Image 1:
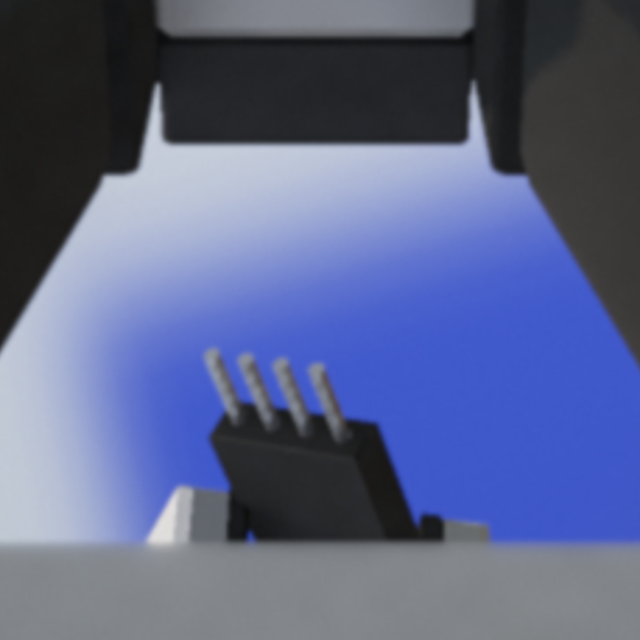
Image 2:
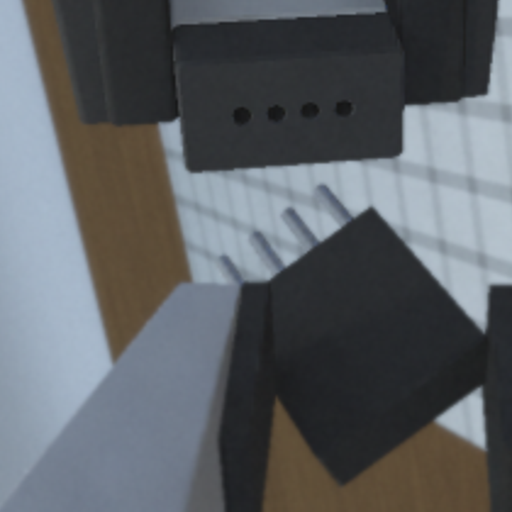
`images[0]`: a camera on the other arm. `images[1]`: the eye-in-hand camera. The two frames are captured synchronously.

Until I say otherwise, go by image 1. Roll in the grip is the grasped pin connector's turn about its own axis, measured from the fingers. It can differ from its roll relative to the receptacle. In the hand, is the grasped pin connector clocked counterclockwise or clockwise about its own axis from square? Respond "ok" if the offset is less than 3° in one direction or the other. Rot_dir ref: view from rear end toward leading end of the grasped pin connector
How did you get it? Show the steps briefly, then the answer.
Across its leading end, its midline runs from (205, 353) to (322, 369)
Square in the fingers, that would run from (196, 376) to (329, 346)
So it's rolled about 26° counterclockwise
Answer: Counterclockwise
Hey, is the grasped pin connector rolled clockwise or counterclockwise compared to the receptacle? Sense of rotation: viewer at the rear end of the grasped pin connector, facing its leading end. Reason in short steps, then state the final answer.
Across its leading end, its midline runs from (205, 353) to (322, 369)
Matched to the receptacle, that would run from (196, 376) to (329, 345)
So it's rolled about 27° counterclockwise
Answer: Counterclockwise
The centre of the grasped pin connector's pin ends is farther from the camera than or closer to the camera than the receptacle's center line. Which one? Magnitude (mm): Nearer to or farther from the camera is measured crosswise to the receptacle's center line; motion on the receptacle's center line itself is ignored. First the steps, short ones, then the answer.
Image 1: leading end at (262, 361), receptacle at (315, 102)
Image 2: leading end at (271, 226), receptacle at (293, 113)
Let g be the gap along the axis, d the offset away from image 1's camera, and s the offset to the right in image 1
s ≈ -4.5 mm
In image 1 it looks 21.7 mm out along the axis: 0.84 g - 0.54 d - 0.01 s = 21.7
In image 2 it looks 9.0 mm out along the axis: 0.47 g + 0.87 d + 0.16 s = 9.0
Solving: g = 24.5 mm, d = -2.0 mm
Answer: Closer, 2.0 mm
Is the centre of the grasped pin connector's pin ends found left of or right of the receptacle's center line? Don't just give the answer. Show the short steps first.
Leading end at (262, 361), receptacle at (315, 102)
Gap along the axis ≈ 24.4 mm
Pushed straight in, it lands at (258, 117)
Its miss has a component of 57.5 px left
Scale that way ≈ 12.85 px/mm
Offset = 57.5 / 12.85 = 4.5 mm
Answer: Left
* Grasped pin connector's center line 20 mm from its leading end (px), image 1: (330, 523)
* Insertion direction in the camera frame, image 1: [0.00, -0.89, -0.45]
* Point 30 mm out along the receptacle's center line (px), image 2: (331, 278)
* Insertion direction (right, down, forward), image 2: [-0.16, -0.62, 0.77]
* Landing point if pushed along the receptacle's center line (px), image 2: (249, 97)
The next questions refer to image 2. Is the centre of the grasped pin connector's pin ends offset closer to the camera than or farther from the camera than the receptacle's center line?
Closer
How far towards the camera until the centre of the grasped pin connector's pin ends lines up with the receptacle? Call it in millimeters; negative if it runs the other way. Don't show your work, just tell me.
-2.7
